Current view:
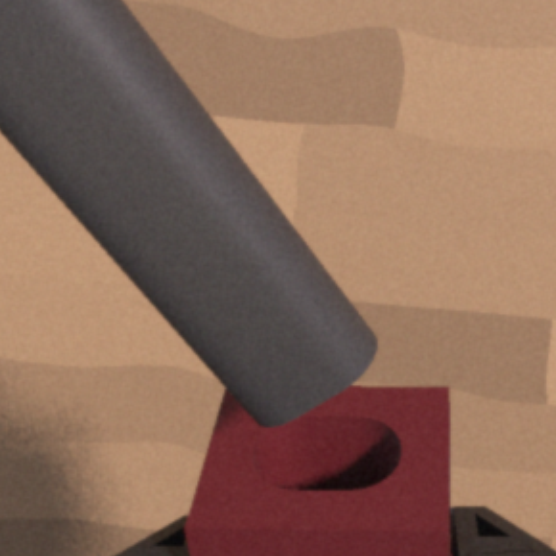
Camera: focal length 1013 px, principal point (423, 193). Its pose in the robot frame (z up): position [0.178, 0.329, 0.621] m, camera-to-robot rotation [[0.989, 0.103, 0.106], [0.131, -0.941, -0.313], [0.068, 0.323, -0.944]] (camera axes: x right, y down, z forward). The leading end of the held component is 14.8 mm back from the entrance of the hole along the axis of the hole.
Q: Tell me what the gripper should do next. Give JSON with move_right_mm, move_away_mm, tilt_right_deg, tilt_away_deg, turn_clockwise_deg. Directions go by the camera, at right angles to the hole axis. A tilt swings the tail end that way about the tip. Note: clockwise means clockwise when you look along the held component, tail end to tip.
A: {"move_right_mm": 0.7, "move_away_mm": 2.4, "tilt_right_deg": 28, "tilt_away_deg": -5, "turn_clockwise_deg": 13}
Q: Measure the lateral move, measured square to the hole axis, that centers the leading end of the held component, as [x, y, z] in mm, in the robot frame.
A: [0.4, 0.6, -2.4]
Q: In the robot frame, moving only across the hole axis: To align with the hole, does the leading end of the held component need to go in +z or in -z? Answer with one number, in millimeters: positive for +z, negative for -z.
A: -2
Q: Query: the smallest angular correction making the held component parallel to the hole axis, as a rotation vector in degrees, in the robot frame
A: [2, 6, -28]
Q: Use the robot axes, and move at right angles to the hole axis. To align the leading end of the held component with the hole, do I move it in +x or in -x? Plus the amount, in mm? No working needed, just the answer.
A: 0 mm
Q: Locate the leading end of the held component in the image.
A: (314, 376)
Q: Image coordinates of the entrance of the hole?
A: (327, 451)
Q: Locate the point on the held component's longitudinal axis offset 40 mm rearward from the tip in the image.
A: (97, 110)
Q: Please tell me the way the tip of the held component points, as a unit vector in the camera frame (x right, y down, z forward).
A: [0.50, 0.75, 0.44]
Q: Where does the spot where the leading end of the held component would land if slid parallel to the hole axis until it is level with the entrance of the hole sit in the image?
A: (323, 466)
